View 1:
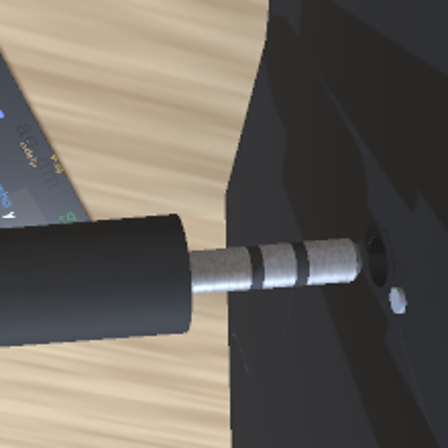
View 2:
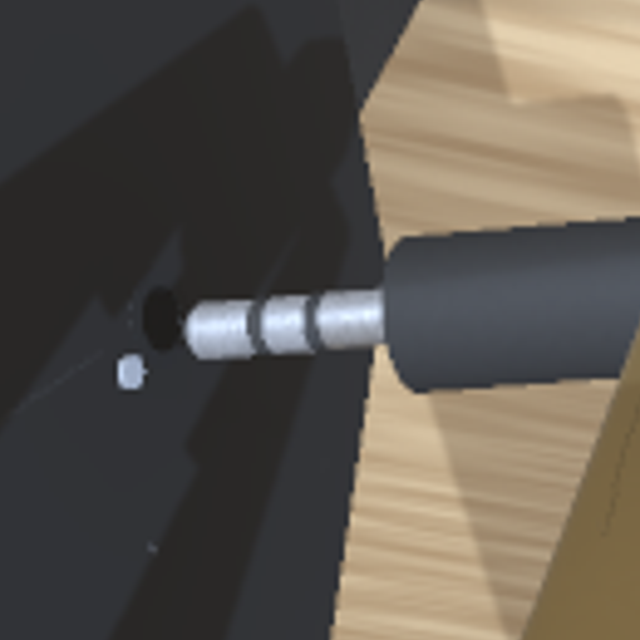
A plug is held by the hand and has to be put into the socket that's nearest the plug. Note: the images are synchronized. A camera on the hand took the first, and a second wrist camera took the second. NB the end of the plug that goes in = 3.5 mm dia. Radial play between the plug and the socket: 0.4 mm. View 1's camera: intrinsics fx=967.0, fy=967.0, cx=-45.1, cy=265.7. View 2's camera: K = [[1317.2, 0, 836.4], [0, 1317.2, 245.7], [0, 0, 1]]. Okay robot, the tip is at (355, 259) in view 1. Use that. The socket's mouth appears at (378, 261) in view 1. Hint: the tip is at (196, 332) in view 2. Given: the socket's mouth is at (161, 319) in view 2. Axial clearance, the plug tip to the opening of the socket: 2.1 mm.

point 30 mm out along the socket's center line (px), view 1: (10, 291)
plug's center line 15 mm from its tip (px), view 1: (167, 274)
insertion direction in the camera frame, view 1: [0.99, -0.08, -0.06]
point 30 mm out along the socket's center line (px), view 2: (633, 280)
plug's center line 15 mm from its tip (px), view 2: (429, 313)
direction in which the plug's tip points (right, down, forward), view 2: [-0.99, 0.08, 0.06]
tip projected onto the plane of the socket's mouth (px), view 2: (163, 334)
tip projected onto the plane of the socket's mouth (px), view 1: (382, 257)
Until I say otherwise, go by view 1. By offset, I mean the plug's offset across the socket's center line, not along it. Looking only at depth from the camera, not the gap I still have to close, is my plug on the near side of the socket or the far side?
It's on the near side.
